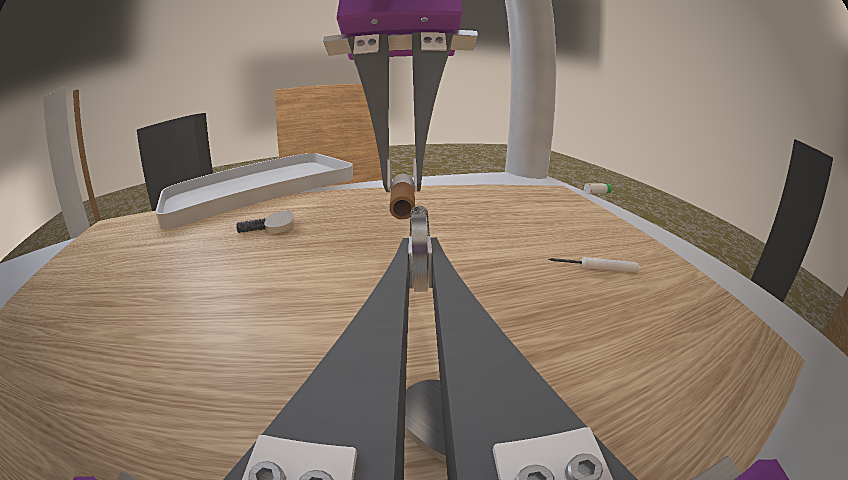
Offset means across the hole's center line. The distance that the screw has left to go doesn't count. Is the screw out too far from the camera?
Yes

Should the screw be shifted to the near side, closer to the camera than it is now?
Yes

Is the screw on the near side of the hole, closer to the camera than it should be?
No

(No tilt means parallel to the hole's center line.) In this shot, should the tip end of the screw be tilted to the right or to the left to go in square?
It should be tilted to the left.

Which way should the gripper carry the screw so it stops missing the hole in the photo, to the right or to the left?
It should carry it to the left.

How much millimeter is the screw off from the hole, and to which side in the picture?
9.2 mm to the right

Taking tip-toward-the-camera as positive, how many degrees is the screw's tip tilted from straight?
-2 degrees

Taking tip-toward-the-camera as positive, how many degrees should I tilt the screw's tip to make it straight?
2 degrees
